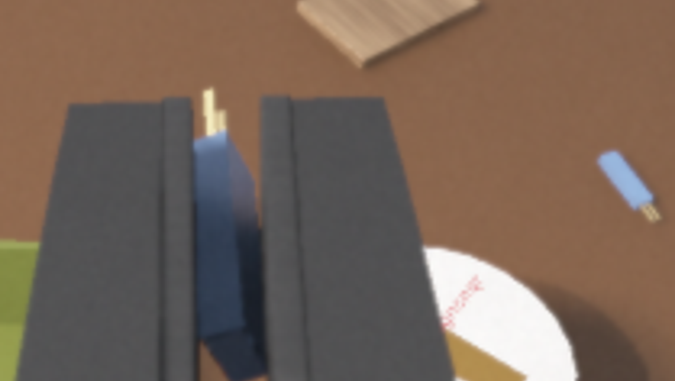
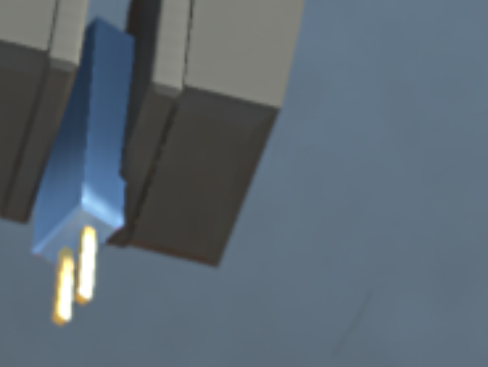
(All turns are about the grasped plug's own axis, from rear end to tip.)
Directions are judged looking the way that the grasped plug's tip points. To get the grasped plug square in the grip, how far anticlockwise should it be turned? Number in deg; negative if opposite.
-22.4
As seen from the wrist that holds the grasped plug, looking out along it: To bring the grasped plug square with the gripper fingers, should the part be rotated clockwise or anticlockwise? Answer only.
Clockwise
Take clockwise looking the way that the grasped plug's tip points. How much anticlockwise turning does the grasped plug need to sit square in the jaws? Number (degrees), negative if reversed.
-22.4
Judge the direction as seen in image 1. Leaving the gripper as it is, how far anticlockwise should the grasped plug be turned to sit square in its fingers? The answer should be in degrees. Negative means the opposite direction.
-22.4
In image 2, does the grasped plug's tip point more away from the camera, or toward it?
Toward
